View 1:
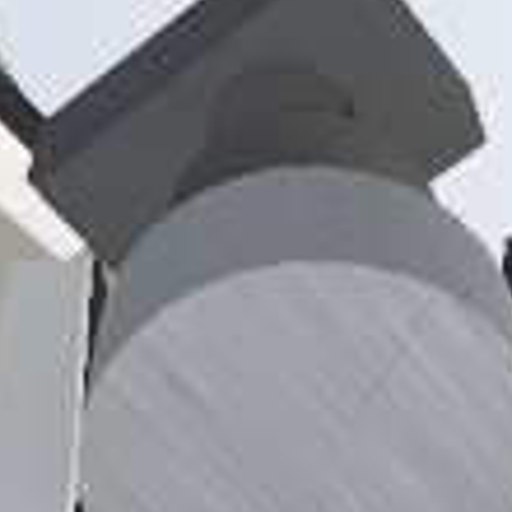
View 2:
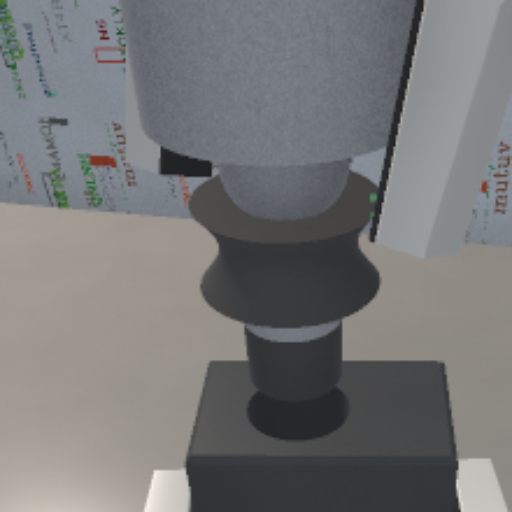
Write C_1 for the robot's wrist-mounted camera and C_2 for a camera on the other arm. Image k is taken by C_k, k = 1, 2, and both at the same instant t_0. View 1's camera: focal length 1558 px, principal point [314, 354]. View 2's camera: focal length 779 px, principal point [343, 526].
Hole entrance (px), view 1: [281, 136]
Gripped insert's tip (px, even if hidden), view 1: [300, 170]
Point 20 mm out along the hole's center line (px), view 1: [283, 212]
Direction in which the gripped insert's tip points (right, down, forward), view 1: [-0.03, -0.50, 0.86]
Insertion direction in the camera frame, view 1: [-0.03, -0.50, 0.86]
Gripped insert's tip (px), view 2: [296, 374]
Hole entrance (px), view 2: [298, 408]
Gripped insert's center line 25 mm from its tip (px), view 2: [287, 230]
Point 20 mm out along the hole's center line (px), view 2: [292, 302]
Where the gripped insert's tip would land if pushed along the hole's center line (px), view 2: [297, 398]
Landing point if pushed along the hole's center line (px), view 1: [299, 153]
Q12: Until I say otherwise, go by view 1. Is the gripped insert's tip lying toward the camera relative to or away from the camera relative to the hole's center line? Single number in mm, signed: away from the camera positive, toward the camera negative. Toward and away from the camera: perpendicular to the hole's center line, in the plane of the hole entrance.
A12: 2.1
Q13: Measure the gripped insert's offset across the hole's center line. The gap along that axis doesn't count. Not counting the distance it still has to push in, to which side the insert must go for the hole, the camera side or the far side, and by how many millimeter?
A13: To the camera side, 2.1 mm.
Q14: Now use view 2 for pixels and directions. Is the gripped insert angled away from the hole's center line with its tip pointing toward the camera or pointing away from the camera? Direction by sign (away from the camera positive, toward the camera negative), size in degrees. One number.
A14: 0.1
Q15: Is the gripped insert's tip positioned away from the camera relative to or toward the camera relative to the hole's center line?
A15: Away
